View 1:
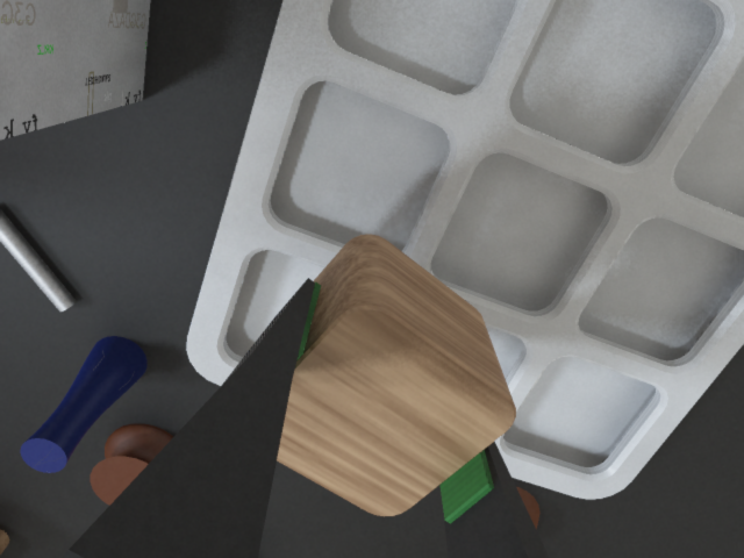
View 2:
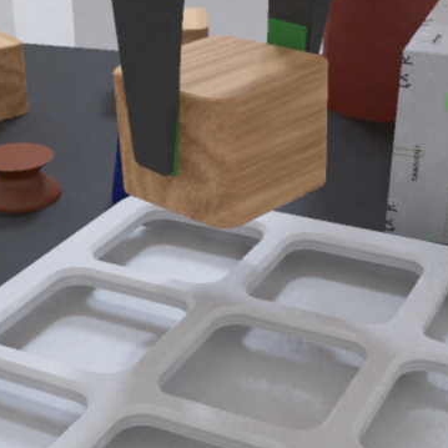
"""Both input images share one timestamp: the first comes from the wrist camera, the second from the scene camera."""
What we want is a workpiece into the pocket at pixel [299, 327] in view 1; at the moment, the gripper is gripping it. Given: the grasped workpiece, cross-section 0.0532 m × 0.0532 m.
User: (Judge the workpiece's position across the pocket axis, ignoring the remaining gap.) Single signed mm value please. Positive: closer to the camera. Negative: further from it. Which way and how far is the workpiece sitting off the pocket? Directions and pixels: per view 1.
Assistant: 23.9
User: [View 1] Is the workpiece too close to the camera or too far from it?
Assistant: Too close
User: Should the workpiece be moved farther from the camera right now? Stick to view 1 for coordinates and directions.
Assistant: Yes
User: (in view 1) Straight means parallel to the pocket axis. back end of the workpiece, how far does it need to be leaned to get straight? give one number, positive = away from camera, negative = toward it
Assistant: -2°
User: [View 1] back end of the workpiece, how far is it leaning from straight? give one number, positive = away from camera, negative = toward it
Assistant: +2°
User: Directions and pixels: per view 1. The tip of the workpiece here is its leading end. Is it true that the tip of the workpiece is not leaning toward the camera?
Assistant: No
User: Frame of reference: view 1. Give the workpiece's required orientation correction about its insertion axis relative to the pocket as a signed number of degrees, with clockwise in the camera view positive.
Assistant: -18°
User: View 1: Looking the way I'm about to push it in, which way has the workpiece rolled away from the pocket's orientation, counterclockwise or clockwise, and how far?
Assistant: Clockwise, 18°.
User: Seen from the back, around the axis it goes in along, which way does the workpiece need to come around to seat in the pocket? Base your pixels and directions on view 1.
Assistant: Counterclockwise
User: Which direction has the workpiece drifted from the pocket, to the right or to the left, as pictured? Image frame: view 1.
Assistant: It has drifted to the right.
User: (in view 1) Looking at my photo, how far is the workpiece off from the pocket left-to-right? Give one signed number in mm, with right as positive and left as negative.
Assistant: +26.9 mm
